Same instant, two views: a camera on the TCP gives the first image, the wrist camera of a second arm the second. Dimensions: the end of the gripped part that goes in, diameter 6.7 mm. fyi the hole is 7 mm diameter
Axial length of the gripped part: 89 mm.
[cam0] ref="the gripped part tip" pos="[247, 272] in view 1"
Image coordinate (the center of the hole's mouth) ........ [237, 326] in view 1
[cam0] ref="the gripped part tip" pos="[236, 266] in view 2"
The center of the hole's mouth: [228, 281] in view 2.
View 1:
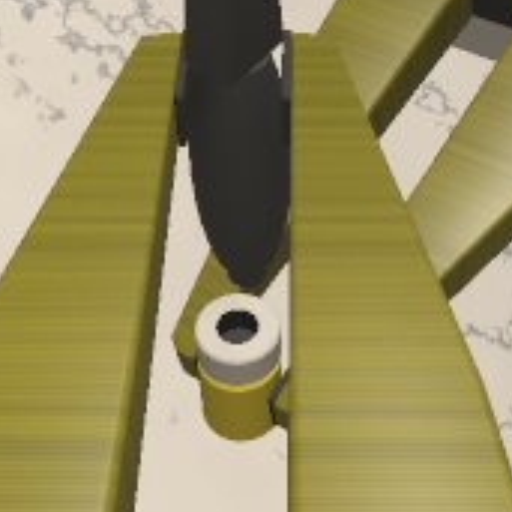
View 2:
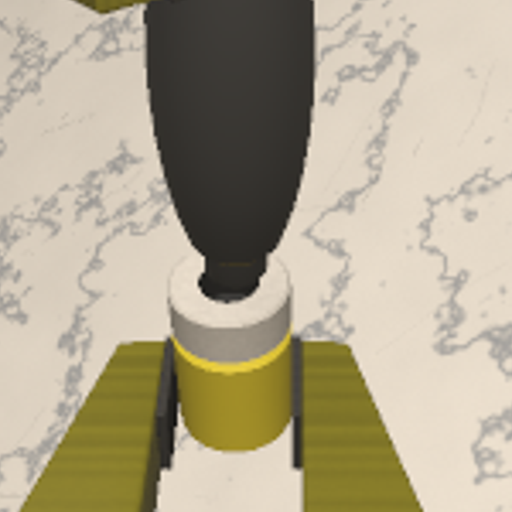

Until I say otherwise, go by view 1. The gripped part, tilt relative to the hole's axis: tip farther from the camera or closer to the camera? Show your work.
If it were straight, the gripped part would be seen about 40° from end-on
It's seen about 42° from end-on
Its rear end leans 42 - 40 = 2° farther from the camera, so its tip points closer to the camera
So: closer
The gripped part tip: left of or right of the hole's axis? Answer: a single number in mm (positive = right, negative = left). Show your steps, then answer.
Tip at [247, 272], hole at [237, 326]
Gap along the axis ≈ 7.2 mm
Pushed straight in, it lands at [248, 301]
Its miss has a component of 12.8 px right
Scale that way ≈ 6.04 px/mm
Offset = 12.8 / 6.04 = 2.1 mm
So: 2.1
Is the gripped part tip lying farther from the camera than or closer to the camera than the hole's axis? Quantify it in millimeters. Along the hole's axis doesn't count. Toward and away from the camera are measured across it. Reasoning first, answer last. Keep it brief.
View 1: tip at [247, 272], hole at [237, 326]
View 2: tip at [236, 266], hole at [228, 281]
Let g be the gap along the axis, d the offset away from view 1's camera, and s the offset to the right in view 1
s ≈ 2.1 mm
In view 1 it looks 8.4 mm out along the axis: 0.61 g + 0.79 d - 0.01 s = 8.4
In view 2 it looks 1.5 mm out along the axis: 0.73 g - 0.58 d - 0.36 s = 1.5
Solving: g = 7.2 mm, d = 5.1 mm
So: 5.1 mm farther
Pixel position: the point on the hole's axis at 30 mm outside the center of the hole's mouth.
[229, 198]
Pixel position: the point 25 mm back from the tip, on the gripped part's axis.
[241, 158]
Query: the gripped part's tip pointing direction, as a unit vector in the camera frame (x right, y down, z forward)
[0.02, 0.80, 0.60]
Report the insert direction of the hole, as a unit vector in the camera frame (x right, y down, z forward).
[0.01, 0.78, 0.63]
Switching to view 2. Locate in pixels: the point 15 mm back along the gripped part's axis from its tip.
[233, 156]
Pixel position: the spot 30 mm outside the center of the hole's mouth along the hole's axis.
[214, 54]
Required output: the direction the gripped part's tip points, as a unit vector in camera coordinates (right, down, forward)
[-0.04, 0.67, 0.75]
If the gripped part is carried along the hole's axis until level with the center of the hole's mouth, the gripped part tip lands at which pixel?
[239, 314]
